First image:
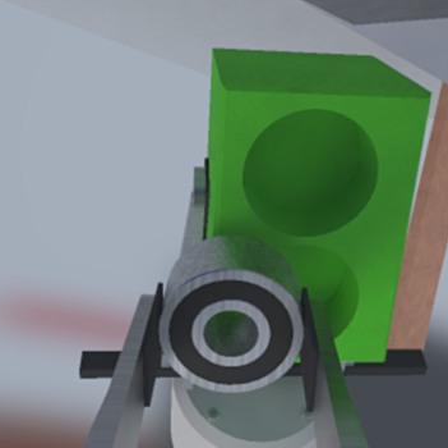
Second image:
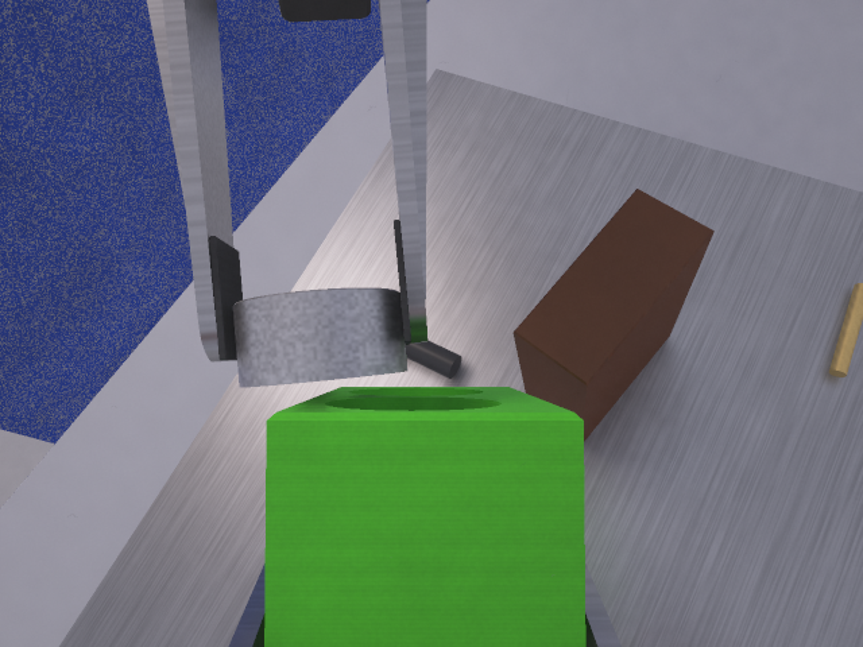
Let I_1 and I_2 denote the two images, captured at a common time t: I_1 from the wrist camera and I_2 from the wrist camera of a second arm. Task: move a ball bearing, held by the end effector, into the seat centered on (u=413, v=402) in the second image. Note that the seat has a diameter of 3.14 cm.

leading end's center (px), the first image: [232, 294]
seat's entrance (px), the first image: [296, 301]
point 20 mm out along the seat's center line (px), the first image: [313, 355]
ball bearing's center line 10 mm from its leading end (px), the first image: [231, 319]
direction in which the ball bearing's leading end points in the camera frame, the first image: [0.01, -0.33, 0.94]
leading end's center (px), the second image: [325, 378]
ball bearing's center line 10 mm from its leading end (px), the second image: [320, 325]
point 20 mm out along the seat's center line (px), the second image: [413, 291]
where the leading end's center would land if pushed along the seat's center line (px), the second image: [325, 400]
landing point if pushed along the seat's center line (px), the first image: [231, 284]
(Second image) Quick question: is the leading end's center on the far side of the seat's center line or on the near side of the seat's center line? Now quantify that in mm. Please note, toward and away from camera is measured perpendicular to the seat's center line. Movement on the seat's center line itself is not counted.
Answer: 6 mm to the far side
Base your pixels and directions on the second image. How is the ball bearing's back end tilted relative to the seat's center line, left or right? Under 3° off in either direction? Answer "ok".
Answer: left
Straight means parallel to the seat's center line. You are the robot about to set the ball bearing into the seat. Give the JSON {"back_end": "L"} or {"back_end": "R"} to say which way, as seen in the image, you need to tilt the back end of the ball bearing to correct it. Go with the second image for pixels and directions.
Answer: {"back_end": "R"}
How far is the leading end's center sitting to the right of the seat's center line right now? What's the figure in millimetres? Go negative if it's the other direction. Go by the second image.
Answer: -16
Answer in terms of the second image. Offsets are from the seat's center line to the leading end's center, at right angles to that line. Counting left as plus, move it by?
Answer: -16 mm
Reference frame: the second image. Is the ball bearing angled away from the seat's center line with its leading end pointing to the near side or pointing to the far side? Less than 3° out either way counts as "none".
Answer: none
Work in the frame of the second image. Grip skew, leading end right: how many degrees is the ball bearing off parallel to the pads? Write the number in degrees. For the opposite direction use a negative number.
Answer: 0.0
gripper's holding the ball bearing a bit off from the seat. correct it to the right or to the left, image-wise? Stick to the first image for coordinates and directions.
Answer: to the right
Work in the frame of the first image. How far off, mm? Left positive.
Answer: 15 mm
